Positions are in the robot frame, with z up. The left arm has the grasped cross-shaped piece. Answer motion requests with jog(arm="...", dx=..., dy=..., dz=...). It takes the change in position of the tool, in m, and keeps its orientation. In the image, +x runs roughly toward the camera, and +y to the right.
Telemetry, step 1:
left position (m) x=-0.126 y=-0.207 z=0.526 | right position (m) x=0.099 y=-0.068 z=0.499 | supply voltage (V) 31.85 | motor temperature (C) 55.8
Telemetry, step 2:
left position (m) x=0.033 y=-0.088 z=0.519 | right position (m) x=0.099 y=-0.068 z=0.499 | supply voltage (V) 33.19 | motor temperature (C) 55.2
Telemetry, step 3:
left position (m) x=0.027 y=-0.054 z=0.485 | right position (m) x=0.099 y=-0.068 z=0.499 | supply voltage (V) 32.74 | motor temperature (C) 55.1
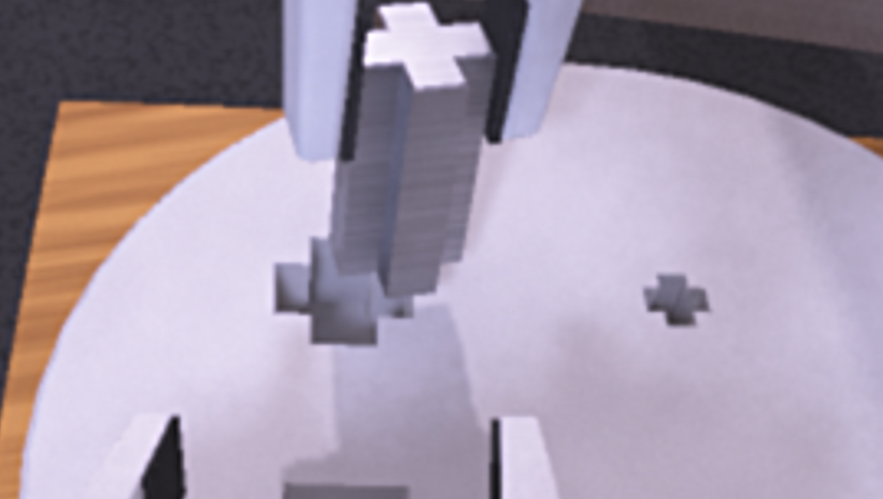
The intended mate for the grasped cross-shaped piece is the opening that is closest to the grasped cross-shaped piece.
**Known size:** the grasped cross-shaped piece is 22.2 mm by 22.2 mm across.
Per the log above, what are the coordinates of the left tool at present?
x=0.027 y=-0.054 z=0.485
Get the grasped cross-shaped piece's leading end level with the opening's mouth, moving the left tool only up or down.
jog(arm="left", dx=0.000, dy=0.000, dz=-0.010)
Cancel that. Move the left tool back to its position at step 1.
jog(arm="left", dx=-0.153, dy=-0.153, dz=0.041)
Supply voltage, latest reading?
32.74 V
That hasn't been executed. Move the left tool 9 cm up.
jog(arm="left", dx=0.000, dy=0.000, dz=0.090)
